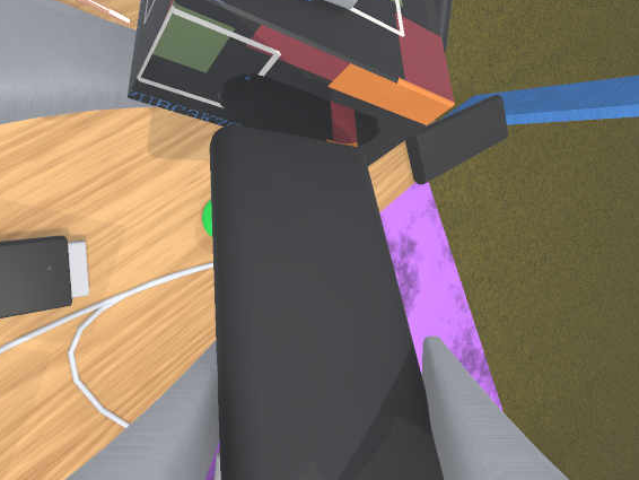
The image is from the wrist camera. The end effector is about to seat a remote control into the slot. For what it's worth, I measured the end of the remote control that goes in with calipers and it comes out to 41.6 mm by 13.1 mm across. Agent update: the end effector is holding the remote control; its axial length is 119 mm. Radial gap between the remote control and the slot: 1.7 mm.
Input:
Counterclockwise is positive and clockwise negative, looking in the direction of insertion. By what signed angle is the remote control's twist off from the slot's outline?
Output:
+9°
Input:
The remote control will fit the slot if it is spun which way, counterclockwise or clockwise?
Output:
clockwise
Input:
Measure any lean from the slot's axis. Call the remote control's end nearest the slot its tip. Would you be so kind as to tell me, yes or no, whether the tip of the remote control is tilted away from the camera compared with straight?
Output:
Yes
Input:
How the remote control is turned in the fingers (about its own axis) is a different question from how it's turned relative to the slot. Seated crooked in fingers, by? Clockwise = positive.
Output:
+26°
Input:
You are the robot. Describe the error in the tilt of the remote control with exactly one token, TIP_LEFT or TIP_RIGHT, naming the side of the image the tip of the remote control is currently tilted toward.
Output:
TIP_LEFT
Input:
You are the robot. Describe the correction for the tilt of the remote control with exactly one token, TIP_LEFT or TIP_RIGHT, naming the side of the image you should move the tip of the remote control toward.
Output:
TIP_RIGHT
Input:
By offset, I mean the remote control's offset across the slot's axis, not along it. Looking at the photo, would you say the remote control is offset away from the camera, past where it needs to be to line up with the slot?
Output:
Yes
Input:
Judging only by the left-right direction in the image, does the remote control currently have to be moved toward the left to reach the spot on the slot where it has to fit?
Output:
No
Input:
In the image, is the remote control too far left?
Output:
Yes
